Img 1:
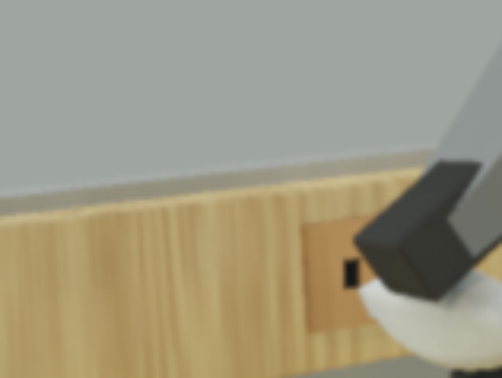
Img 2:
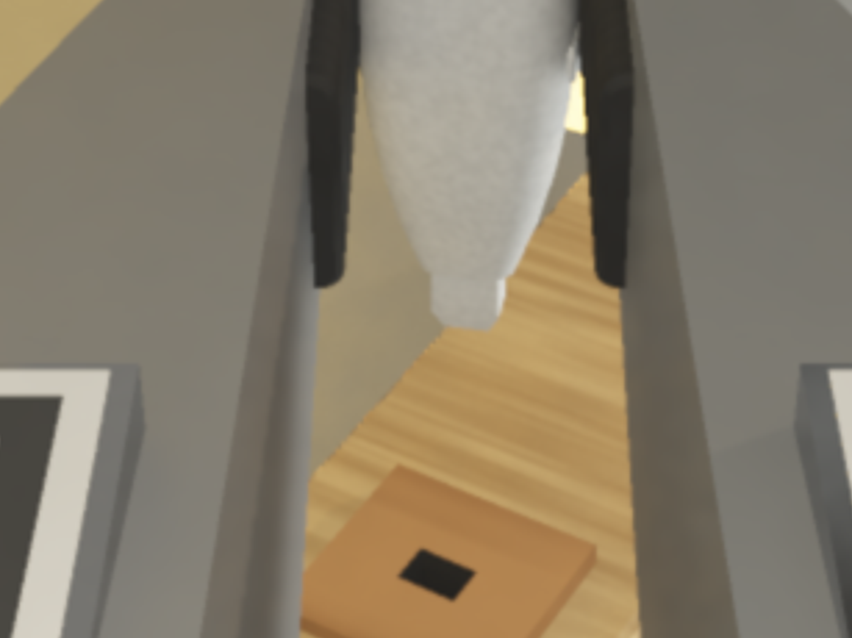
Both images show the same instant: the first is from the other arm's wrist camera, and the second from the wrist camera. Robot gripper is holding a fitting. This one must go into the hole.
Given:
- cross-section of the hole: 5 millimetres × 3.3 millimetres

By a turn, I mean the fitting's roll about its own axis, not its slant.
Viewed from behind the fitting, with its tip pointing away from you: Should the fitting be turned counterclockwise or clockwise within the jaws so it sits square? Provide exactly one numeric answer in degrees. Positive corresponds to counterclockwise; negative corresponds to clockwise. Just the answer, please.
11

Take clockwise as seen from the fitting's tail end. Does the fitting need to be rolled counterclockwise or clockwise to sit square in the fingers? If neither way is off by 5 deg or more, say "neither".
counterclockwise

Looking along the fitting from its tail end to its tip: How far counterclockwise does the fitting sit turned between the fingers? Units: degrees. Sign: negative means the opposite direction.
-11

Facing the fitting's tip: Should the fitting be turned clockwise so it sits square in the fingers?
yes
